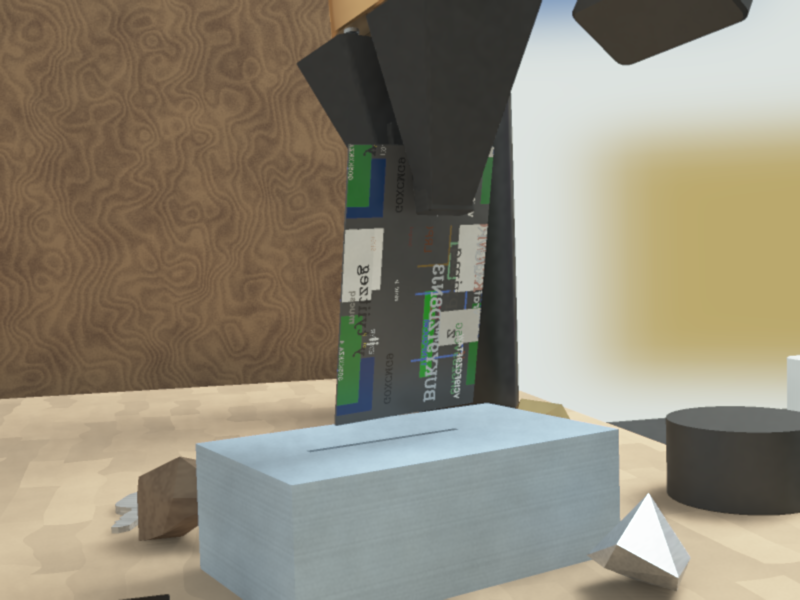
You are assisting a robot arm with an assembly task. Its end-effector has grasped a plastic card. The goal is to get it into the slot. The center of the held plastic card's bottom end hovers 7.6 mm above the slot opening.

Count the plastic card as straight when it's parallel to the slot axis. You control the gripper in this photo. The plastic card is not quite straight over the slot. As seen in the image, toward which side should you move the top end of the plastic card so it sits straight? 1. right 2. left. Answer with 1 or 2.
2

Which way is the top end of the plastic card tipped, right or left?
It's tipped right.

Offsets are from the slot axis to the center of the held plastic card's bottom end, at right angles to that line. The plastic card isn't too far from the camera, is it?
Yes, it is.

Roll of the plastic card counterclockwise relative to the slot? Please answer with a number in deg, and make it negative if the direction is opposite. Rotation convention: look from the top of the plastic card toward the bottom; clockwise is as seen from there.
+2

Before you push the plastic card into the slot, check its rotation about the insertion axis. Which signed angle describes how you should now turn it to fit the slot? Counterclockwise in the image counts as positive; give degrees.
-2°

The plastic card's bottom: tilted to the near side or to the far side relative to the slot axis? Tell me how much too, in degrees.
10 degrees to the far side

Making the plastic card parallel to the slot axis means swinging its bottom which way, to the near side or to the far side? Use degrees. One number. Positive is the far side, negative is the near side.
-10
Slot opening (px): [386, 439]
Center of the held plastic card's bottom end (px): [406, 413]
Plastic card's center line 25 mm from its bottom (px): [411, 339]
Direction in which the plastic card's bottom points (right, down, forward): [-0.06, 0.97, 0.22]
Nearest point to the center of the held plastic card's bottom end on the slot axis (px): [385, 416]
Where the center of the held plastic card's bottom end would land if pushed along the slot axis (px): [407, 436]
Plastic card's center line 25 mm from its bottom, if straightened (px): [404, 336]
